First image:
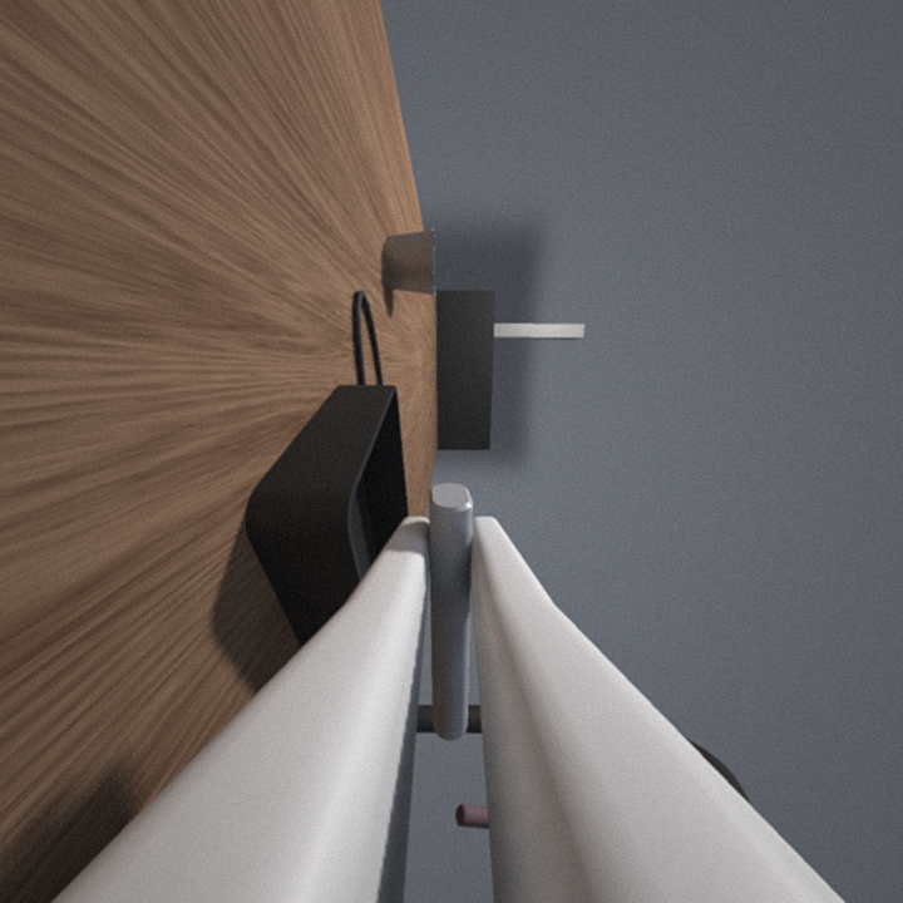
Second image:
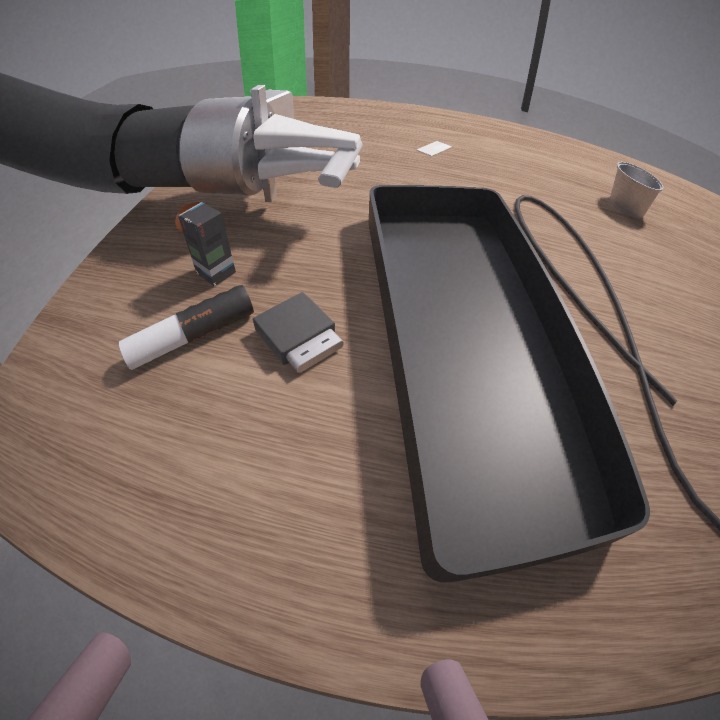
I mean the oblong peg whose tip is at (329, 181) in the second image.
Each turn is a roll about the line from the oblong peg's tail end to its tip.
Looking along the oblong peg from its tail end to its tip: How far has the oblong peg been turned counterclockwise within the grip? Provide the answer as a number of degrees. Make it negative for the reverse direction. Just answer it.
5

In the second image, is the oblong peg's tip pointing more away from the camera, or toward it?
toward

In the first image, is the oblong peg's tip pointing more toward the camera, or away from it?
away
